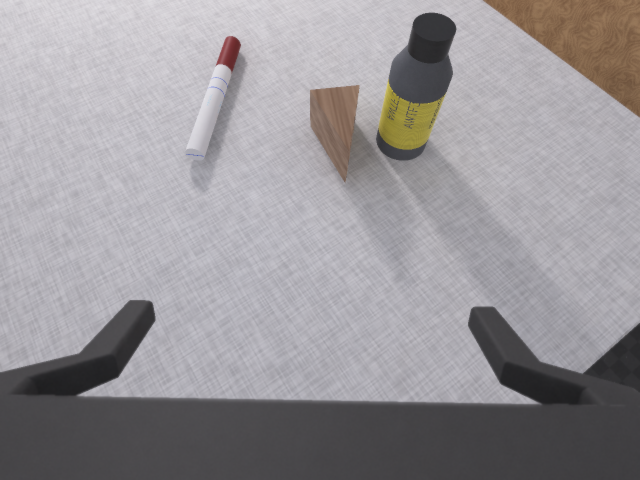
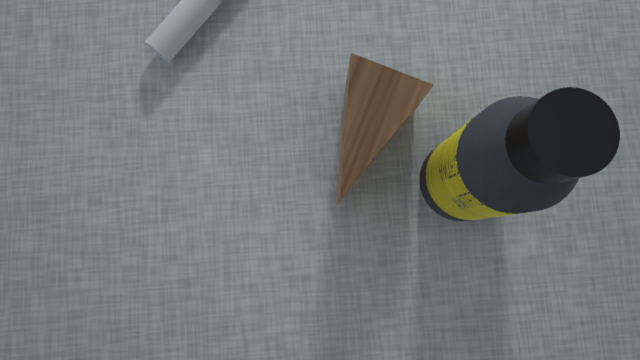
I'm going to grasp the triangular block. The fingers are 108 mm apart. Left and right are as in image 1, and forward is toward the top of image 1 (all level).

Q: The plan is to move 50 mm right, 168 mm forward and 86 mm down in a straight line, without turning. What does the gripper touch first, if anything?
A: Nothing
